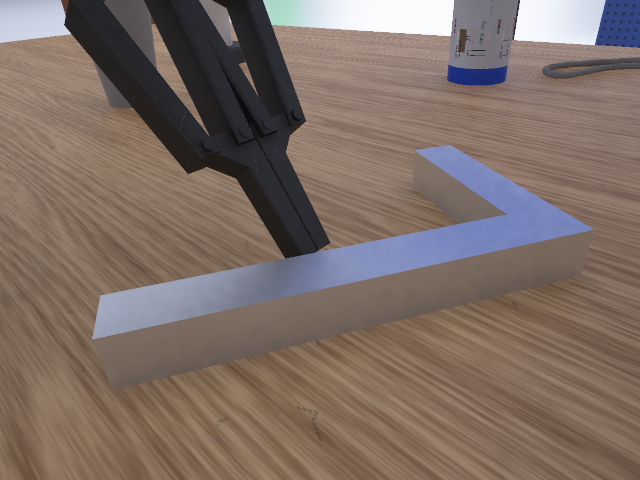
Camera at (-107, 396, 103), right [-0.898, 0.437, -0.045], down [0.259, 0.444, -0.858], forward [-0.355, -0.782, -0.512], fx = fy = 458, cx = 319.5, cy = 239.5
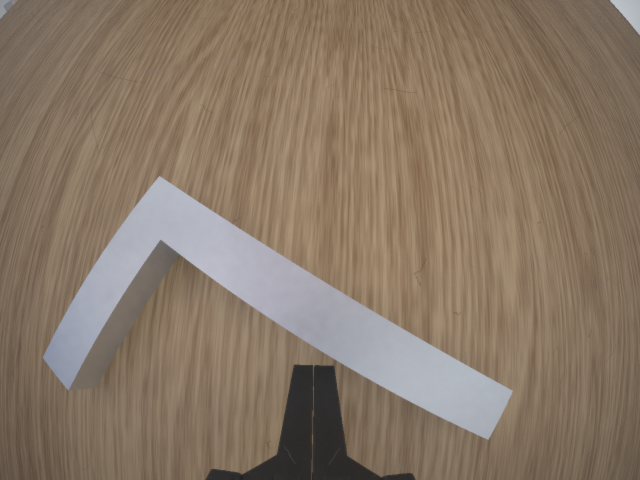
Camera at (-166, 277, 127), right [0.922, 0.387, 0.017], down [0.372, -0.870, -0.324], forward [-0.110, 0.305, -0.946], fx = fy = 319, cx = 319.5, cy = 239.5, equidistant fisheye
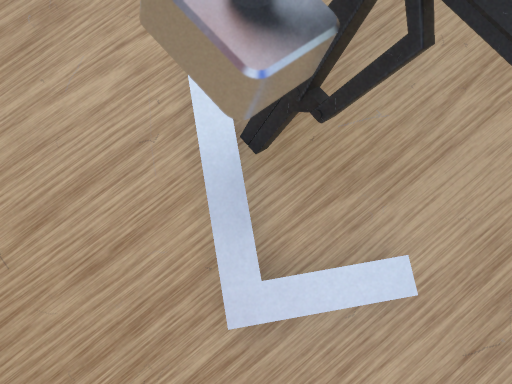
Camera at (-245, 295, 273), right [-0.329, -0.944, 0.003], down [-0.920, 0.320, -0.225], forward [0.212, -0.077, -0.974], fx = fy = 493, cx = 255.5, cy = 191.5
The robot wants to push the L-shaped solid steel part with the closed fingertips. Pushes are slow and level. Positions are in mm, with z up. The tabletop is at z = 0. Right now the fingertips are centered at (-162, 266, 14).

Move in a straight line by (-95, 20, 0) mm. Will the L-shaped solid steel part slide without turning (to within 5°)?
Yes.

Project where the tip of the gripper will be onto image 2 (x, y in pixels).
(128, 227)

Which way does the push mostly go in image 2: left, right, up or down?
left
